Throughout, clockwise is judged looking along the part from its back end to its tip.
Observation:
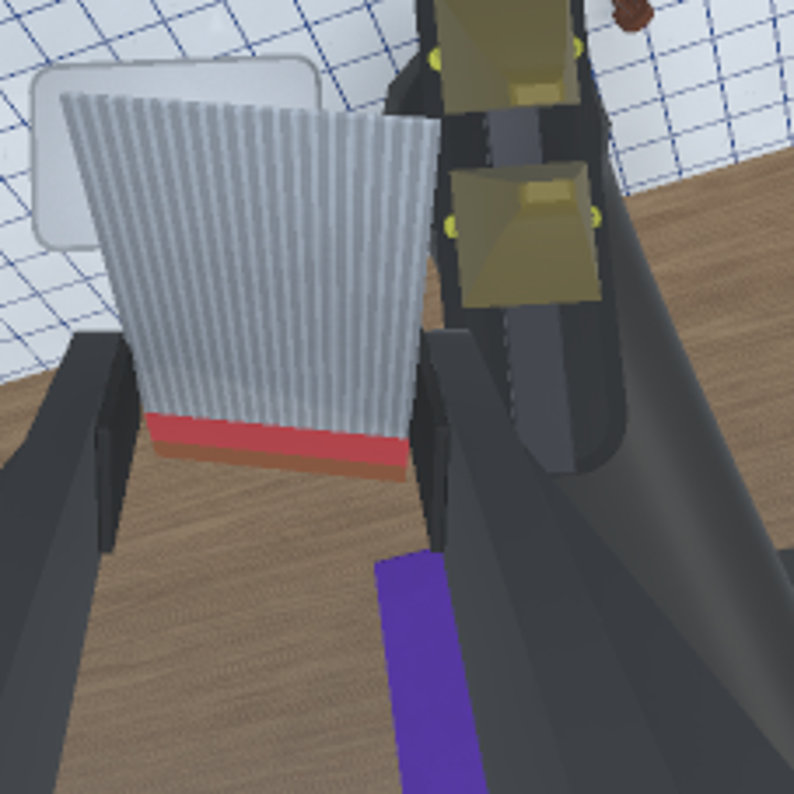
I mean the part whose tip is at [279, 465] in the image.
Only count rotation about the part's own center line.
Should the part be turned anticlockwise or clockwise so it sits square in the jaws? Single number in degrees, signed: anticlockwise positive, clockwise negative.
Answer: 7
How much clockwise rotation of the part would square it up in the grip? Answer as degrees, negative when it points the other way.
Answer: -7
